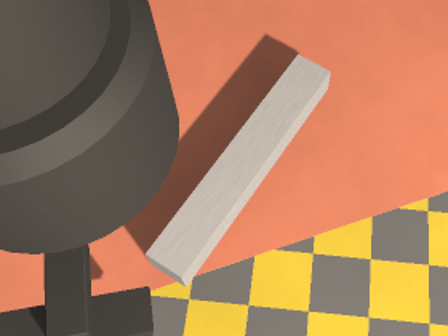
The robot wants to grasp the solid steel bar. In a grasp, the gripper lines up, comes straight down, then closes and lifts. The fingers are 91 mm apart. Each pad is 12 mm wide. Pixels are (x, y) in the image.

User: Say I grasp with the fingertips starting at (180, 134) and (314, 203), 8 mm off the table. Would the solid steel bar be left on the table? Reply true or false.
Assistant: false
